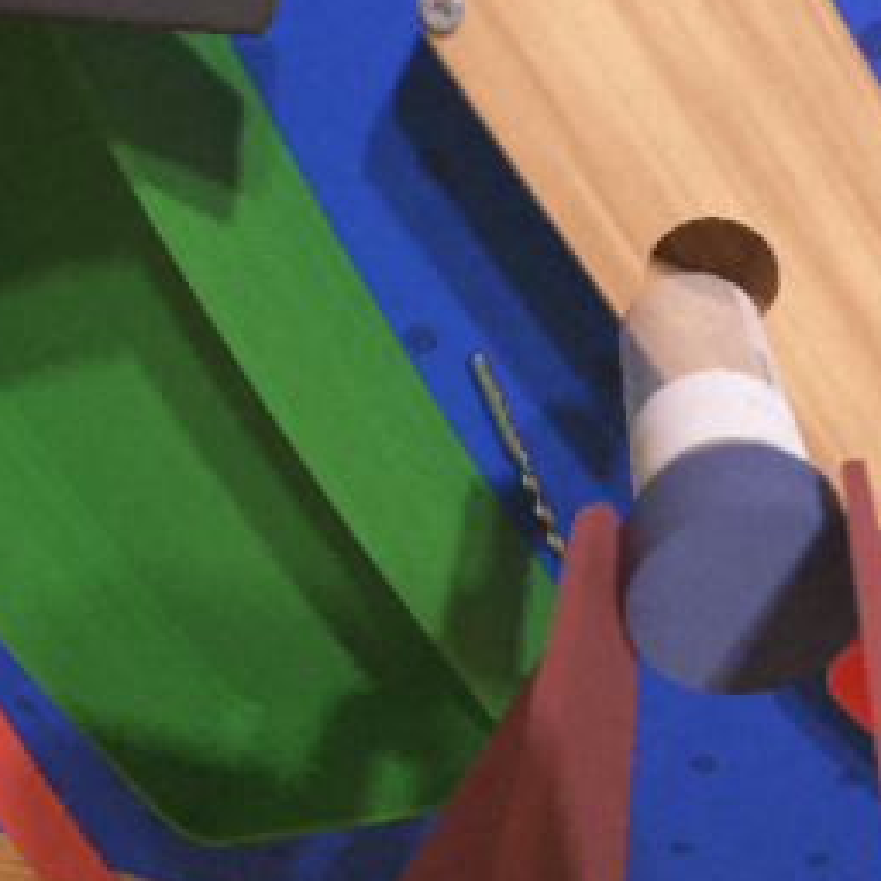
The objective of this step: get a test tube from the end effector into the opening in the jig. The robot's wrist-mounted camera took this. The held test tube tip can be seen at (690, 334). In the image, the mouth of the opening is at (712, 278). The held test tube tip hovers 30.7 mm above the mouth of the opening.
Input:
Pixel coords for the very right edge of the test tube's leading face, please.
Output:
(753, 333)
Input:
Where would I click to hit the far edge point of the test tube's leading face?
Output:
(688, 390)
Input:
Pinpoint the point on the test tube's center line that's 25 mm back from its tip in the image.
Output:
(711, 434)
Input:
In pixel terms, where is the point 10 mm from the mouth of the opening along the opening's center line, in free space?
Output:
(711, 309)
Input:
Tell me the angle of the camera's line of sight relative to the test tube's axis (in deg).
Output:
27°
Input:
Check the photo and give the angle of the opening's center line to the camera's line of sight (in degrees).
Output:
27°
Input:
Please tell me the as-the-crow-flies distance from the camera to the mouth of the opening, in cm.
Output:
18.7 cm
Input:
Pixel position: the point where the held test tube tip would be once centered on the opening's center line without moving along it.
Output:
(709, 385)
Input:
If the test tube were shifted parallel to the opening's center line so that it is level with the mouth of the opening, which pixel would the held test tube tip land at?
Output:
(696, 233)
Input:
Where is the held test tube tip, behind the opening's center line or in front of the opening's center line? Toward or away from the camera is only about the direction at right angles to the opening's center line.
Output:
in front
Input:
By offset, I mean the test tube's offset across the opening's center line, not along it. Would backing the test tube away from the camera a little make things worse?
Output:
No
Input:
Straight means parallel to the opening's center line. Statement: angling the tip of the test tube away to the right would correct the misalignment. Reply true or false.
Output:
true
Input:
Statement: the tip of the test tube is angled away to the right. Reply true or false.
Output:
false
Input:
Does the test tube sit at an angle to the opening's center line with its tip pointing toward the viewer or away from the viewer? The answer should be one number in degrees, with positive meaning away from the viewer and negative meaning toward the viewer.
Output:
4
